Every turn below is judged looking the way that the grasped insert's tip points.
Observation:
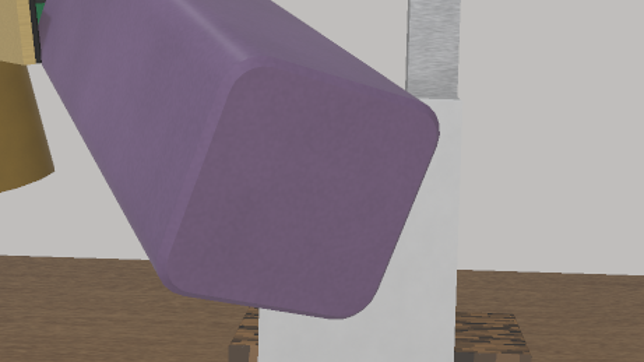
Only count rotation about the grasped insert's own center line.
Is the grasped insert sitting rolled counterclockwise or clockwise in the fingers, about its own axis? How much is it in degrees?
counterclockwise, 23 degrees

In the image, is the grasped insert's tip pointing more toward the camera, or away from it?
toward

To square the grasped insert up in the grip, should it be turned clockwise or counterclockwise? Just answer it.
clockwise
